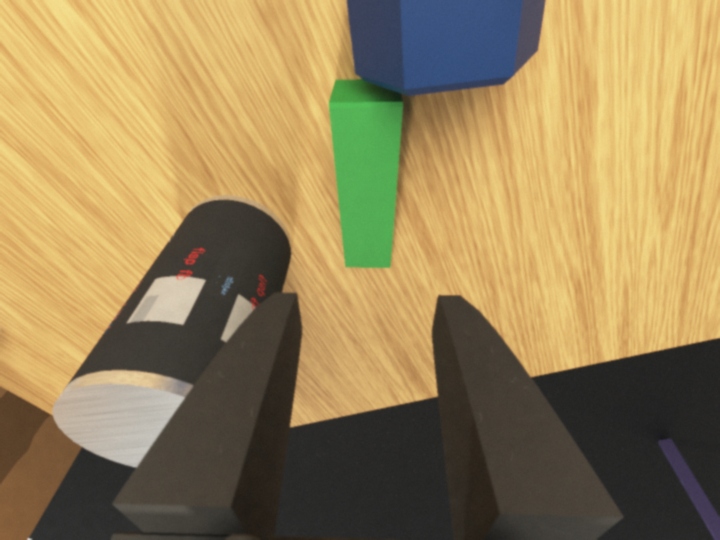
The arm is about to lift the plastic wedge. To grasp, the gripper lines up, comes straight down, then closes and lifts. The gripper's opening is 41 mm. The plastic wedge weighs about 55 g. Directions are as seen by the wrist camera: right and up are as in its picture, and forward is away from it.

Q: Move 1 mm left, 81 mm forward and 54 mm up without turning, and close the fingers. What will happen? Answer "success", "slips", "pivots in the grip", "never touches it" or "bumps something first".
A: success

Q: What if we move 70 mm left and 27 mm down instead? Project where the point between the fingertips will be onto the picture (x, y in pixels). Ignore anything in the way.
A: (138, 399)

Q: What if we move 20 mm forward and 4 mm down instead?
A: (366, 316)
